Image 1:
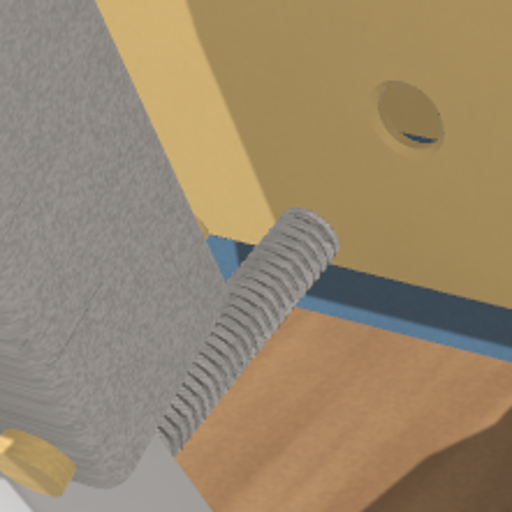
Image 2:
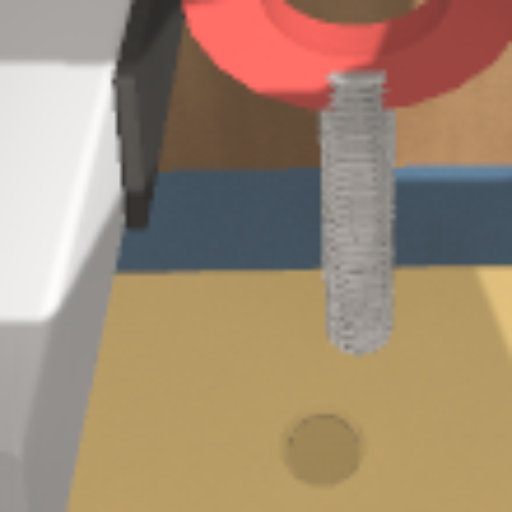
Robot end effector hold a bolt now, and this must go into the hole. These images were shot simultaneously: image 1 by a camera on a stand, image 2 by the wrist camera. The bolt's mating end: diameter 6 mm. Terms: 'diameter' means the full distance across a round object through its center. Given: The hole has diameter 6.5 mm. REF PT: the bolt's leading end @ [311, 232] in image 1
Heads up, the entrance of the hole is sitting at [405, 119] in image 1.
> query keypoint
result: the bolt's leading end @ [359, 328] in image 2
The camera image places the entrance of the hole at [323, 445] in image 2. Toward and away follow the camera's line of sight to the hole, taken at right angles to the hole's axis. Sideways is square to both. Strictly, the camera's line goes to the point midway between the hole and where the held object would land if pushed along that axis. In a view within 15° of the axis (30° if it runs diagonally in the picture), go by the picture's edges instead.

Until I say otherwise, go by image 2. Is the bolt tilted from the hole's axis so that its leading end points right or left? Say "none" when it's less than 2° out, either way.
none
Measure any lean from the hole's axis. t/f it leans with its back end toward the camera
false
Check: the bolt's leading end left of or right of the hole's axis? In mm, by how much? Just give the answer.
Right, 3.7 mm
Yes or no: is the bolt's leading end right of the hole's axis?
Yes
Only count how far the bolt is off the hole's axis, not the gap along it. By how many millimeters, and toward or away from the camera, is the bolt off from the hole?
5.8 mm away from the camera.
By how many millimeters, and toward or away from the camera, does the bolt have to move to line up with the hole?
5.8 mm toward the camera.
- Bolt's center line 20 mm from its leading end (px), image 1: [183, 389]
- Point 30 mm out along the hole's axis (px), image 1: [209, 299]
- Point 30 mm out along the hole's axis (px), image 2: [312, 287]
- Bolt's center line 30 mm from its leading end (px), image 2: [356, 89]
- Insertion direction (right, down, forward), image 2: [0.01, 0.65, 0.76]
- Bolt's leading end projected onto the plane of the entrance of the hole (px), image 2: [360, 383]
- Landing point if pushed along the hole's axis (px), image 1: [379, 169]
